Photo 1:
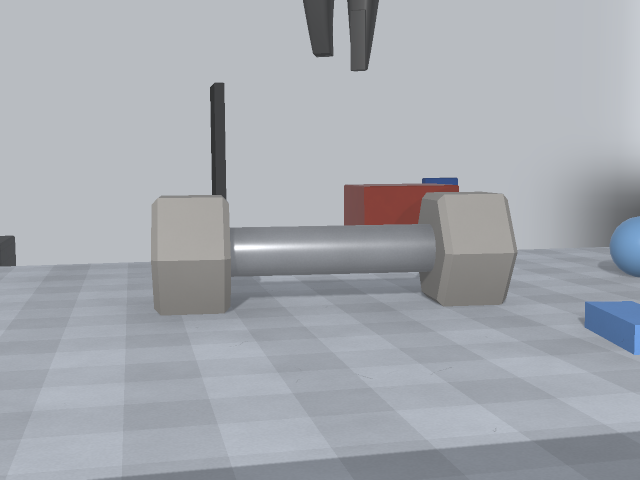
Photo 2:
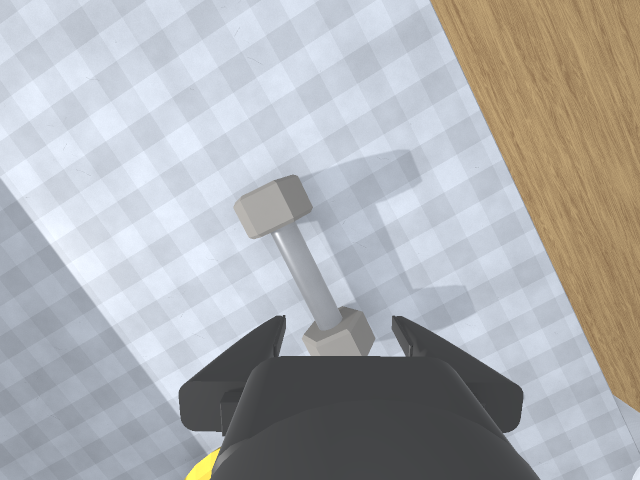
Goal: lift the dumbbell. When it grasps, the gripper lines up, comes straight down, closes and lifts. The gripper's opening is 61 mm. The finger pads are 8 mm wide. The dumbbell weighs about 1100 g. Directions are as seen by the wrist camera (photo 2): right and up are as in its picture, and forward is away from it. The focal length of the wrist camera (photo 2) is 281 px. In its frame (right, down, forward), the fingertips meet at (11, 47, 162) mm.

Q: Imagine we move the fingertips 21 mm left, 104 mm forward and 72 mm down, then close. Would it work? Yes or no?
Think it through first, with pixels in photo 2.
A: Open fingertips: (277, 365) and (341, 366)
Their height above the table: 29 mm
Way in: clear.
The fingers overlap it by 19 mm from their tips.
They meet a corner or a slope.
That's too steep for friction to hold.
Answer: No
